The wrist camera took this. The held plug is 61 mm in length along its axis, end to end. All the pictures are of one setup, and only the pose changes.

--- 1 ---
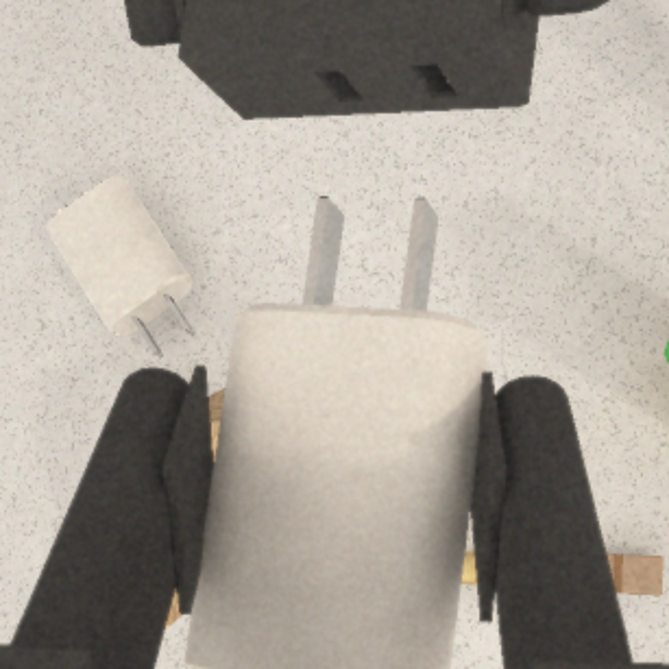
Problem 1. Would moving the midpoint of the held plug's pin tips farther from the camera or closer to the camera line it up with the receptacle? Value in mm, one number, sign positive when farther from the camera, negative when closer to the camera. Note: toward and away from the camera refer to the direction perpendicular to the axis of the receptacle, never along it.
-4.0
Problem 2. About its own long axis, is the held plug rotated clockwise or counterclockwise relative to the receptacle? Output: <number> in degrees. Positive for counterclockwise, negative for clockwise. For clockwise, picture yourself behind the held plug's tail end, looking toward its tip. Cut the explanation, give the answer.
-3.7
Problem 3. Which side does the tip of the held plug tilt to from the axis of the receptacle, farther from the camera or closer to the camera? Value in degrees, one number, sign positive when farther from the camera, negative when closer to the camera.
0.0
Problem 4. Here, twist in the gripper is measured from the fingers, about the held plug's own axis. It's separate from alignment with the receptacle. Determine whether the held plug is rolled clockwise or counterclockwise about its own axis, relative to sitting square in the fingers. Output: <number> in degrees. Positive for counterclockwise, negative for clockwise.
17.0
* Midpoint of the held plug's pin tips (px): x=378, y=204
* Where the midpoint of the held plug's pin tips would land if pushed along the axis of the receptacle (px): x=393, y=99

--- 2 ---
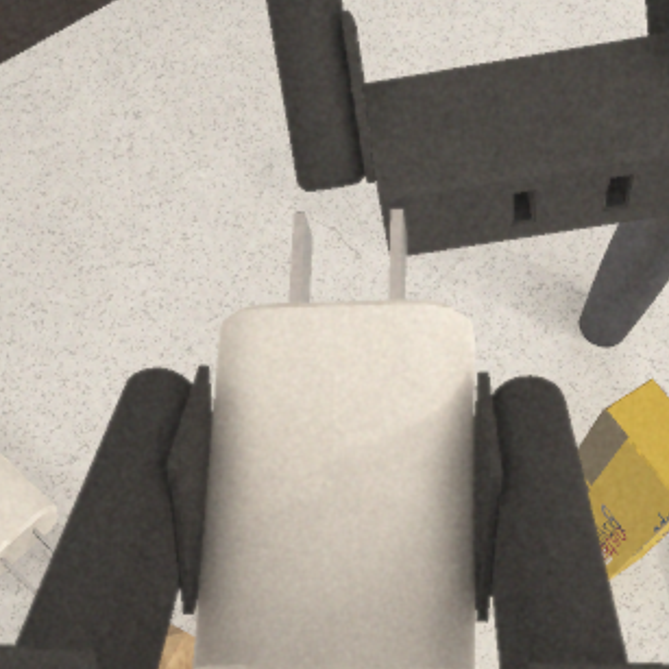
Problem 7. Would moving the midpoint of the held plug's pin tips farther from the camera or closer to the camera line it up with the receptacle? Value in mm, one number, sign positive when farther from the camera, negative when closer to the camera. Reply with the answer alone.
6.9
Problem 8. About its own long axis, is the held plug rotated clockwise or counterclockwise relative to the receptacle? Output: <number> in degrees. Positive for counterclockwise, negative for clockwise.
0.3
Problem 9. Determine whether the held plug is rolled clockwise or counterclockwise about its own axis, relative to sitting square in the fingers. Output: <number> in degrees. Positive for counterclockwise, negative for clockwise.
6.2
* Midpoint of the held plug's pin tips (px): x=351, y=221
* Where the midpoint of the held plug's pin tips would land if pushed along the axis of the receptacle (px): x=350, y=214

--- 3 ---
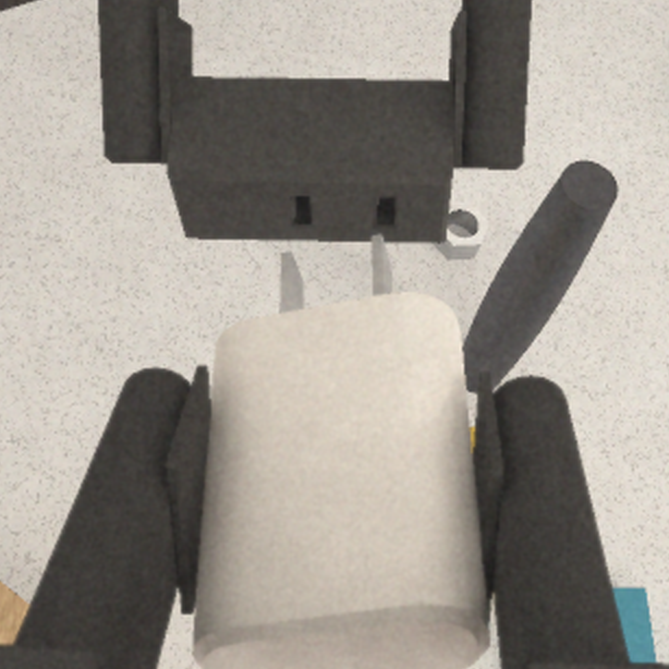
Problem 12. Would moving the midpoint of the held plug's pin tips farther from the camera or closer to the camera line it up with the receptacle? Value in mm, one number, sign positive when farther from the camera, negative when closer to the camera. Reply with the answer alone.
7.8
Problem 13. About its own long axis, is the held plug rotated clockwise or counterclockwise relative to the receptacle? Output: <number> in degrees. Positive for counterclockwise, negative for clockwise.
12.6
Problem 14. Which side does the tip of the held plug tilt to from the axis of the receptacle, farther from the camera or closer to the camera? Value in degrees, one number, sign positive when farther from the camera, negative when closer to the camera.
13.8
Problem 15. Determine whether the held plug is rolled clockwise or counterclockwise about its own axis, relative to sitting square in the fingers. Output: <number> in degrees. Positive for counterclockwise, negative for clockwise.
12.9
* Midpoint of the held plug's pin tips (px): x=336, y=257
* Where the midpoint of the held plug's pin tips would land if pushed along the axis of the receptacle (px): x=340, y=181

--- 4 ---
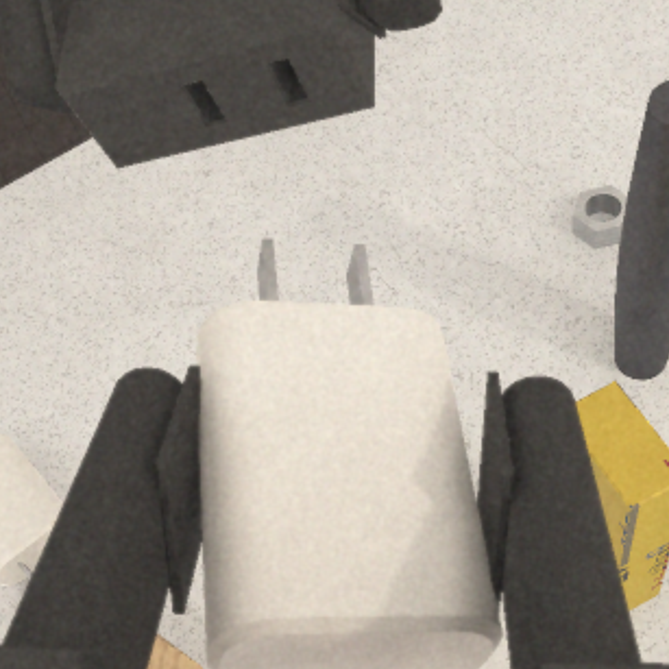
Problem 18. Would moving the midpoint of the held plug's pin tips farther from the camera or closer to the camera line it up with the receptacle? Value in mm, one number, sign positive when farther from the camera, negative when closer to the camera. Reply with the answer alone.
-9.4
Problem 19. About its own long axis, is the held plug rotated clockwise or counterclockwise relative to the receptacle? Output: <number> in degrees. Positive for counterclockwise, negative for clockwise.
-29.7
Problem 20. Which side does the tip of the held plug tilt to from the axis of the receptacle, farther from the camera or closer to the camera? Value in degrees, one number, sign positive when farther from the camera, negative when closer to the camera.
7.9
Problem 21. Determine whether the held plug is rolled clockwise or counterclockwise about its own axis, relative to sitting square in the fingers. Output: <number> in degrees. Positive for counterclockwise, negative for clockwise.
-11.3
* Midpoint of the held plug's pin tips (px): x=310, y=256
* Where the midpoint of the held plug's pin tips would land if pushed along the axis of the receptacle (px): x=314, y=146

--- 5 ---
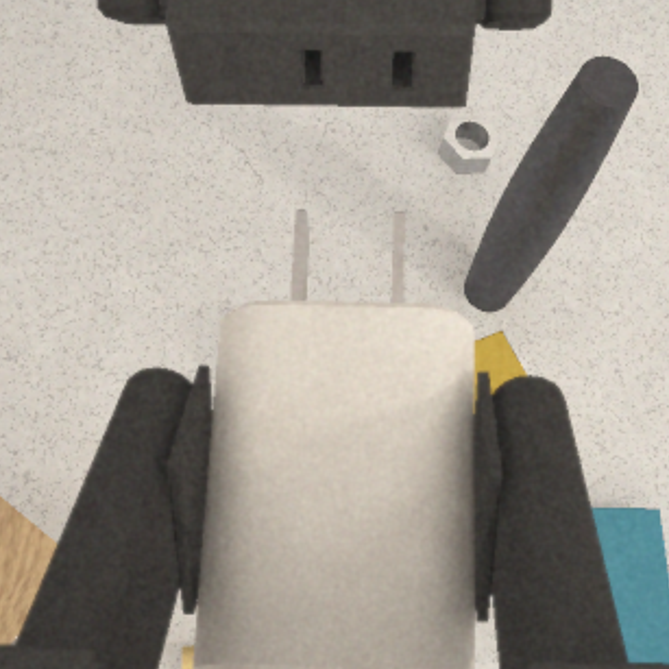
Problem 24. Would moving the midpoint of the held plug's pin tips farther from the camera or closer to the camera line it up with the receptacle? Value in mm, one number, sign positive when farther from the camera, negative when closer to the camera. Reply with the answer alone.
0.0
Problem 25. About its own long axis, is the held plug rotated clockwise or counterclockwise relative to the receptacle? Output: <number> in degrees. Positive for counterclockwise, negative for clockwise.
0.0
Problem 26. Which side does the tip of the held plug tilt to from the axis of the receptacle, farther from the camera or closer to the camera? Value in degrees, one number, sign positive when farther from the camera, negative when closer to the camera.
0.0
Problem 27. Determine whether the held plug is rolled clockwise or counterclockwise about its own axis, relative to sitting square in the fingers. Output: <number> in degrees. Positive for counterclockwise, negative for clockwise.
0.0
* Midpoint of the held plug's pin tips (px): x=351, y=221
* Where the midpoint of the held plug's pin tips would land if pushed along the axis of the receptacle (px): x=356, y=71

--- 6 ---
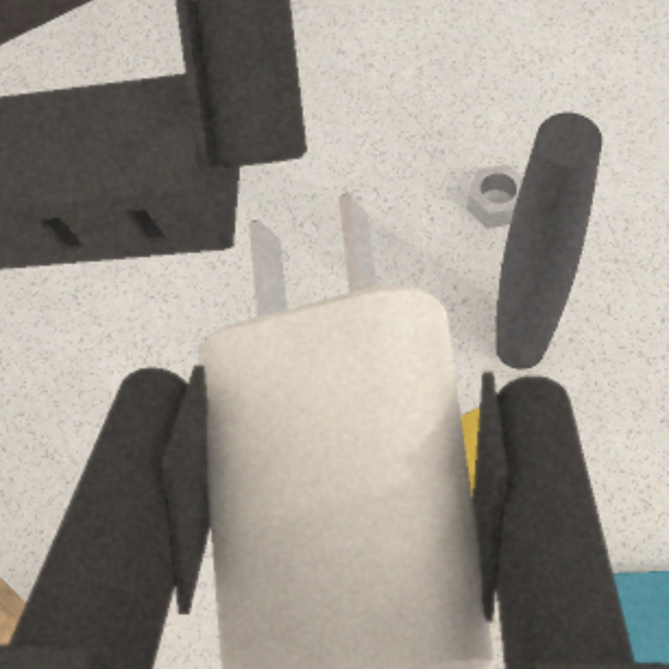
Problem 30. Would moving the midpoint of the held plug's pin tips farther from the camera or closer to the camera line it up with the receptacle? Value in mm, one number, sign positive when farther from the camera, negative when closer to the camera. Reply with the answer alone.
14.4
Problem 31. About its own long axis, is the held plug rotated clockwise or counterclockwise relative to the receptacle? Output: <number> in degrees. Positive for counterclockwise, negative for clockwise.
9.5
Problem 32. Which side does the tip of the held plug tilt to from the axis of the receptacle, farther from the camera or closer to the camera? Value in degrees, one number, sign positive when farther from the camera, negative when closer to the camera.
-3.0
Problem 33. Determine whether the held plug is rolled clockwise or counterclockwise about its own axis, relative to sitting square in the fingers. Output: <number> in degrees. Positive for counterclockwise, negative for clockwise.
20.8
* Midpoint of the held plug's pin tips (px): x=308, y=215
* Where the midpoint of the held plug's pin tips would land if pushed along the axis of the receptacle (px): x=309, y=199

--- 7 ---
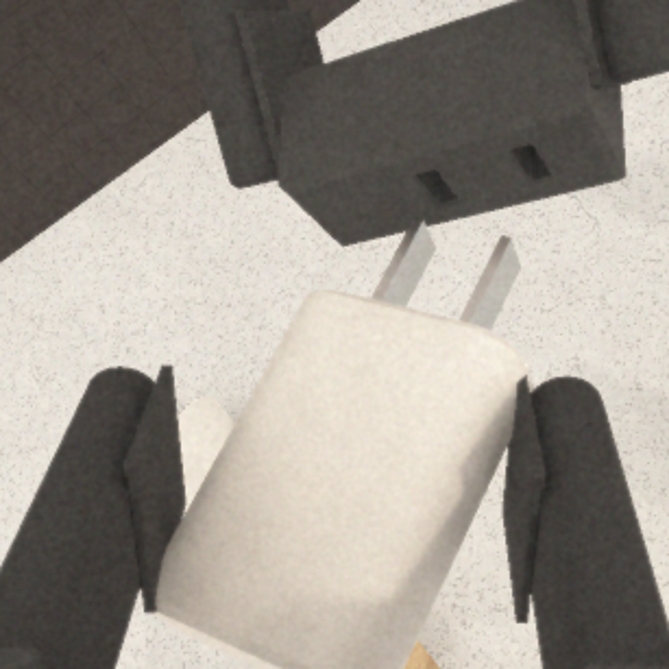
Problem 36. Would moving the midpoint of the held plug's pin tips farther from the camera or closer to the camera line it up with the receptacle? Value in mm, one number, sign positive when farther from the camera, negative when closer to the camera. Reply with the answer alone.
-6.8
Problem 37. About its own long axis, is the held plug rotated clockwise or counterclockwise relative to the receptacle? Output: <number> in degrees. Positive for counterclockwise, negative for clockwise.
-6.9
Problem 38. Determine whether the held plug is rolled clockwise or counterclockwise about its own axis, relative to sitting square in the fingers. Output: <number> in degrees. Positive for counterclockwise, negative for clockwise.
20.0
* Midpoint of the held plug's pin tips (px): x=468, y=240
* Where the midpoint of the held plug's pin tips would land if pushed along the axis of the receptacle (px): x=468, y=206

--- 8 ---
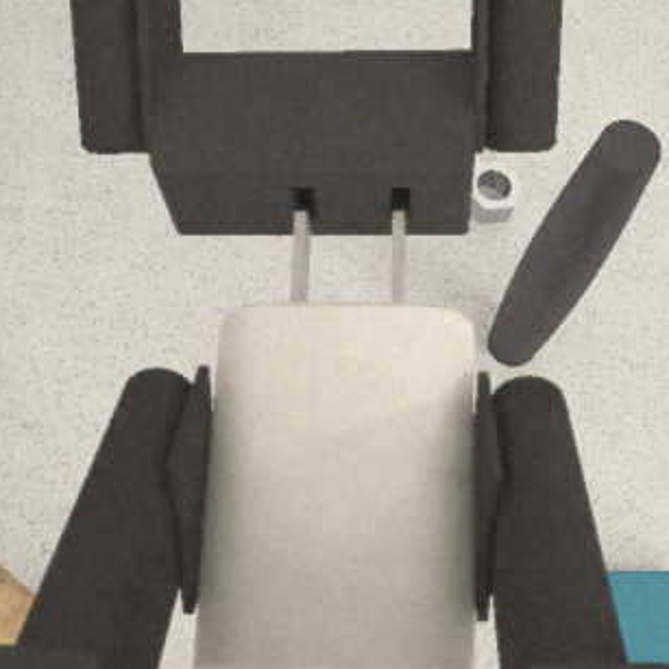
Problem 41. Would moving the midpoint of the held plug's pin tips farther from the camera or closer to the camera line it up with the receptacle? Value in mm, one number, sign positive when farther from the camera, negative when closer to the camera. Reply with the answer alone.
0.0
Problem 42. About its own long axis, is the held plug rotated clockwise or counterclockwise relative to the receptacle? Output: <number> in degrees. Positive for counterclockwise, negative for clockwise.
0.0
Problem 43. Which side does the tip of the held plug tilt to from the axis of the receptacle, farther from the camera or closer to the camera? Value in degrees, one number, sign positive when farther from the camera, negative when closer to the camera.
-0.4
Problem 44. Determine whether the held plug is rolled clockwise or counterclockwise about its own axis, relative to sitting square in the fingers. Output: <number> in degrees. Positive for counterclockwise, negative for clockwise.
2.0
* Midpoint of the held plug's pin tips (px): x=351, y=221
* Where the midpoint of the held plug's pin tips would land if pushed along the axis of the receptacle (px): x=351, y=204
